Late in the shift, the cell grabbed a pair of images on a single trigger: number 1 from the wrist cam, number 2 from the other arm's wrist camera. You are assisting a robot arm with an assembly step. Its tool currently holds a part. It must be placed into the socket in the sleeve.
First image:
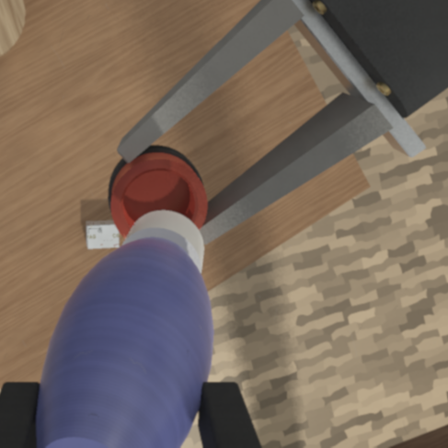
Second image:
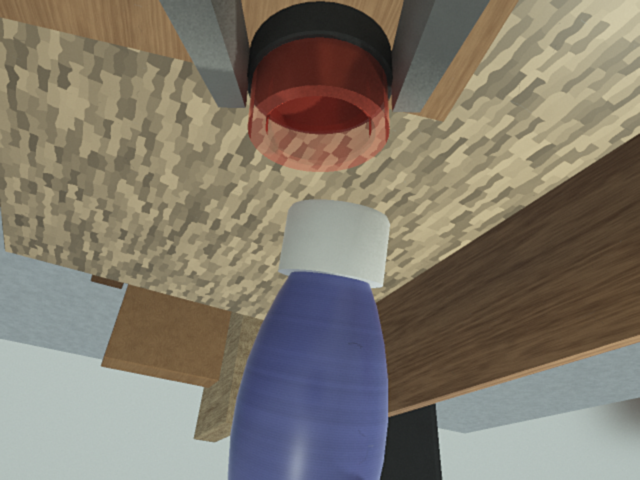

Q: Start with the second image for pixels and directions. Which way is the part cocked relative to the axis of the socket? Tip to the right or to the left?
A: right
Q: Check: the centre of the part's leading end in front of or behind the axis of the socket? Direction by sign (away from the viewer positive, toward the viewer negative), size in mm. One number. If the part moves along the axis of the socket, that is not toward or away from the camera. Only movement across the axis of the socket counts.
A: 5
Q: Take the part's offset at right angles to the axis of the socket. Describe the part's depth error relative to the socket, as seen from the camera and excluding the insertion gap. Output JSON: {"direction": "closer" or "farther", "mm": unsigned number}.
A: {"direction": "farther", "mm": 5}
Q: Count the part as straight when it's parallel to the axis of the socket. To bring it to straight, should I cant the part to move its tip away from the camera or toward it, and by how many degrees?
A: Tip away from the camera, 12°
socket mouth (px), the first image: x=159, y=206
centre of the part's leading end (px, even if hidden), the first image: x=165, y=245
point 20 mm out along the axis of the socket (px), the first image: x=164, y=224
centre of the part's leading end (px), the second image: x=339, y=214
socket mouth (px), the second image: x=318, y=134
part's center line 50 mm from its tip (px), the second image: x=308, y=433
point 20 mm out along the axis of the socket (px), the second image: x=316, y=206
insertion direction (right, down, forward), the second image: [0.03, -0.92, 0.40]
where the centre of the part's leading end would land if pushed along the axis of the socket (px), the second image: x=339, y=145
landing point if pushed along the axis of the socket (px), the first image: x=160, y=225
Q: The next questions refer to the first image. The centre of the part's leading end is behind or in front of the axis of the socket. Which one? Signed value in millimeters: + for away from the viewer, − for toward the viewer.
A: 7
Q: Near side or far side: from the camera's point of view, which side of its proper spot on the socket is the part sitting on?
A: Far side
